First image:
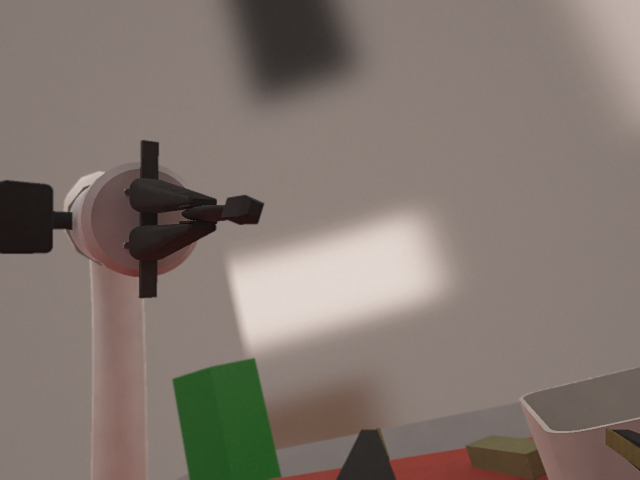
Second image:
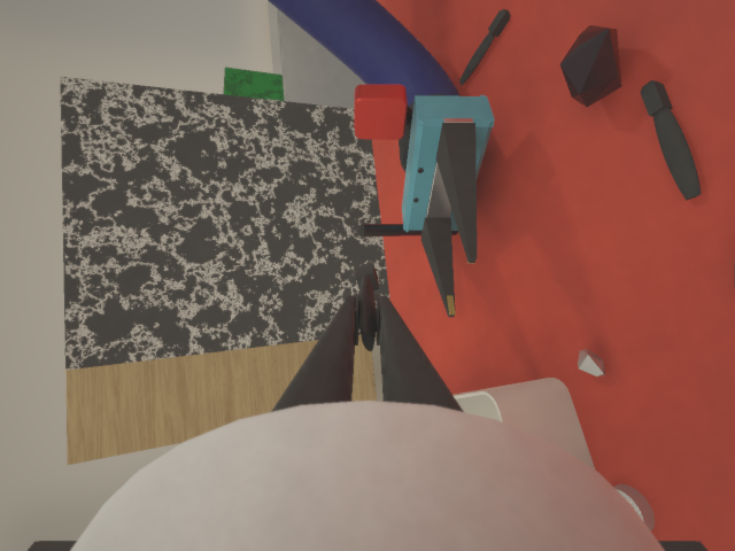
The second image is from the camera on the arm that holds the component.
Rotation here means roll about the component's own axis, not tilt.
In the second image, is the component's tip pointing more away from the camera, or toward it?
Away
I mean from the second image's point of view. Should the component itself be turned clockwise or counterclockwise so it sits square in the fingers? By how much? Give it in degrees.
18° clockwise
